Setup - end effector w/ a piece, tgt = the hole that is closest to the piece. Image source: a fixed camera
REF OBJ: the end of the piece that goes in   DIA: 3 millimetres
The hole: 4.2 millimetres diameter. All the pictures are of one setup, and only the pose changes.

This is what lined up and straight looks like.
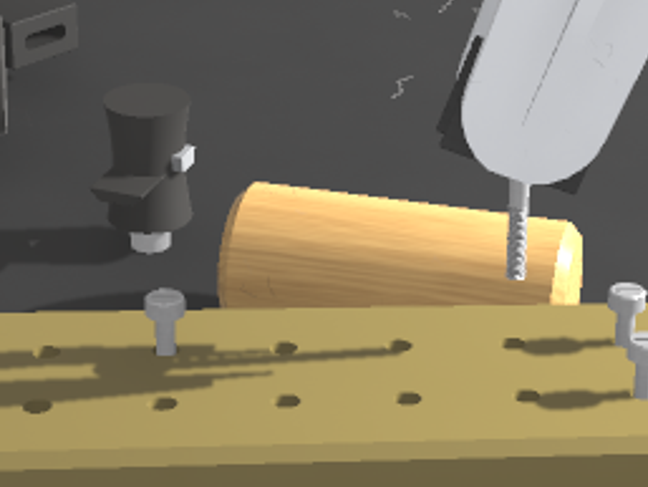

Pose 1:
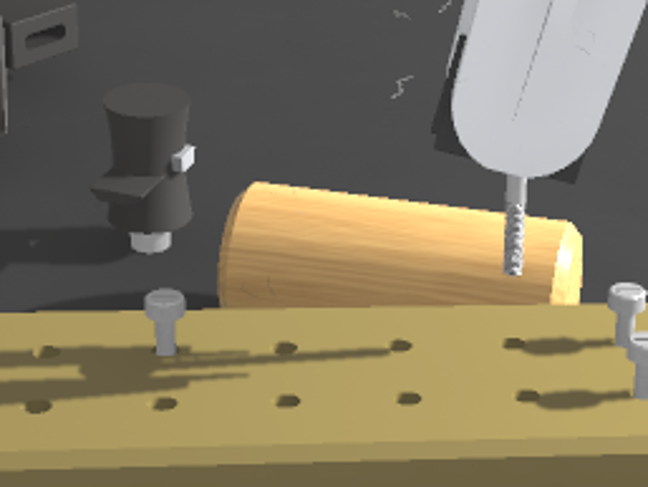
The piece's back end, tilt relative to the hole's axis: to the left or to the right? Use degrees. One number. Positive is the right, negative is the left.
0
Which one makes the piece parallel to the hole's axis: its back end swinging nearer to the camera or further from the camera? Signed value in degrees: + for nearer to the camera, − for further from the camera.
0
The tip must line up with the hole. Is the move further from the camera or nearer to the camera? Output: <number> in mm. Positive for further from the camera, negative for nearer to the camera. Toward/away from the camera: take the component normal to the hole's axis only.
0
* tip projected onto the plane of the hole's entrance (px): (509, 343)
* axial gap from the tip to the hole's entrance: 12 mm

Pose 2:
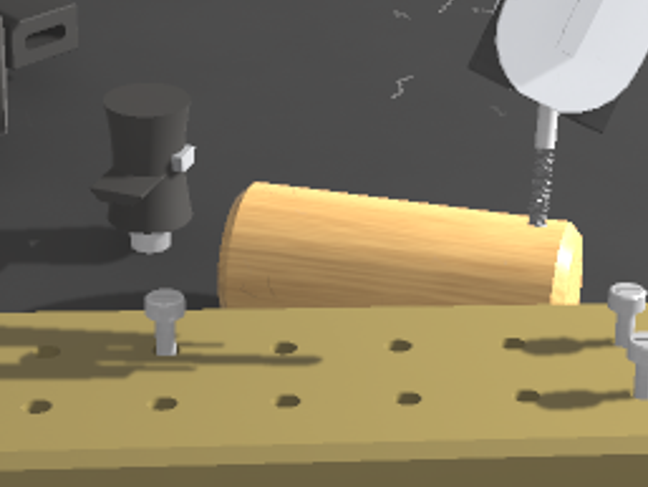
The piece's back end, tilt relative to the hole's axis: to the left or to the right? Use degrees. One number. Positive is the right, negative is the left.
3
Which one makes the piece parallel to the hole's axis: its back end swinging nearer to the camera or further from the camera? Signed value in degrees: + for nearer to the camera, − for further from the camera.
18
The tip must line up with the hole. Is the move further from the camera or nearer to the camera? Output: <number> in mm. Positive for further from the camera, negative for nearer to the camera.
1
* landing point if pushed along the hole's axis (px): (531, 346)
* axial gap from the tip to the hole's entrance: 20 mm

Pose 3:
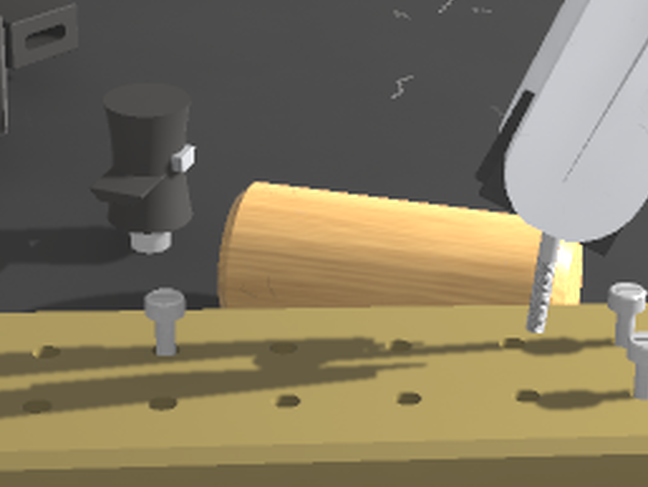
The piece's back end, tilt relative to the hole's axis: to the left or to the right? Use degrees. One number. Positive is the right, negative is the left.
6
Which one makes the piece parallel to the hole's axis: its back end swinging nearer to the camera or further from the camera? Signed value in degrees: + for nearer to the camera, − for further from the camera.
1
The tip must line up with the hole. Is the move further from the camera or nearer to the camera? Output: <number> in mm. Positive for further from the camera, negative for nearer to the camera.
0
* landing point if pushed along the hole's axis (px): (534, 343)
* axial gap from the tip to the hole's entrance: 2 mm

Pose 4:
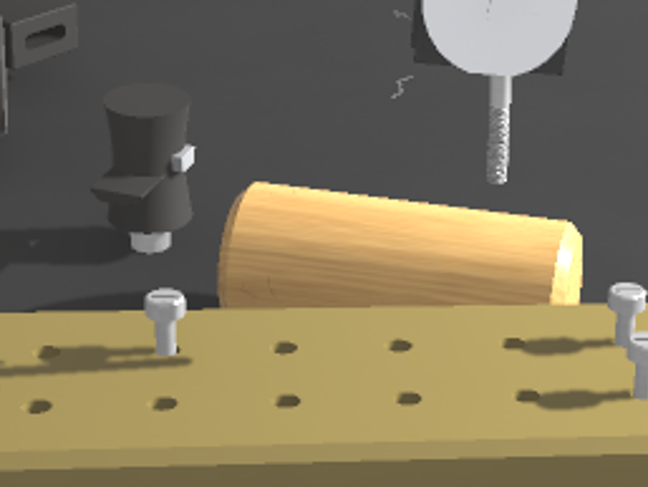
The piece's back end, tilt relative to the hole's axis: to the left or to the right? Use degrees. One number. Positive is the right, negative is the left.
0
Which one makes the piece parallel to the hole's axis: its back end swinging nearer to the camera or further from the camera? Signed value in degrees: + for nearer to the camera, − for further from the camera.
1
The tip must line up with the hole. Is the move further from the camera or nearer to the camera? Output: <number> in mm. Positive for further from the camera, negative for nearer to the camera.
0
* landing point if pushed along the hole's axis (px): (490, 342)
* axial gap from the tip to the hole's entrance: 26 mm

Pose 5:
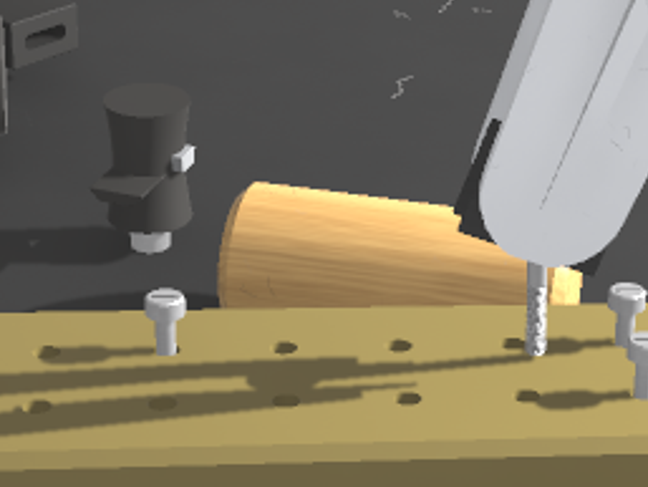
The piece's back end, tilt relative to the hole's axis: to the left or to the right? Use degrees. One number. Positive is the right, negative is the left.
-1
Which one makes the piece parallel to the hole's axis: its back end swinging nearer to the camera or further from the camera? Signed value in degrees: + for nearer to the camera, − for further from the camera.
-5
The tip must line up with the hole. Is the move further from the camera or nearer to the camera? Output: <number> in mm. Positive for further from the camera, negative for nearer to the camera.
4
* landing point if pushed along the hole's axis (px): (535, 357)
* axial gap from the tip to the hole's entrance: 1 mm

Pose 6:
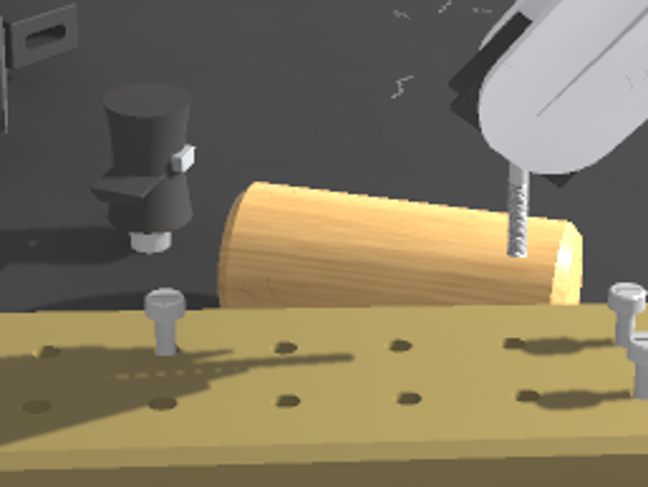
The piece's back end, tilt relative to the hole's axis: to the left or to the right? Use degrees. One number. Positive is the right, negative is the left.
-1
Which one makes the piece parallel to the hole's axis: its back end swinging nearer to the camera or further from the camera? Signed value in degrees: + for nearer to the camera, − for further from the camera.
1
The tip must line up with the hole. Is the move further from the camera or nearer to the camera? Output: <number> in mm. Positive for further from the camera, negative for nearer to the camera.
1
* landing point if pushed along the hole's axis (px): (512, 346)
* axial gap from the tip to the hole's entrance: 15 mm

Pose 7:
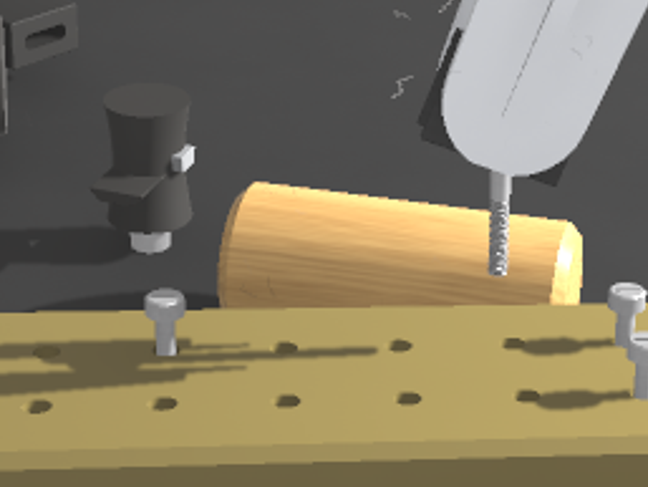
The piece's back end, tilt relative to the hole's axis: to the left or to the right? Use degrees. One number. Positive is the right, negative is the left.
-1
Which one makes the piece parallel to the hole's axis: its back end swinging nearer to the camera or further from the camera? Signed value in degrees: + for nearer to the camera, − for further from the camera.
5
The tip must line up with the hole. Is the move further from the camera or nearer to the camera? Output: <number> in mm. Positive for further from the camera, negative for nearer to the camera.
0
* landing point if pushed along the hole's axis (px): (494, 343)
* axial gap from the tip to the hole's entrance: 12 mm
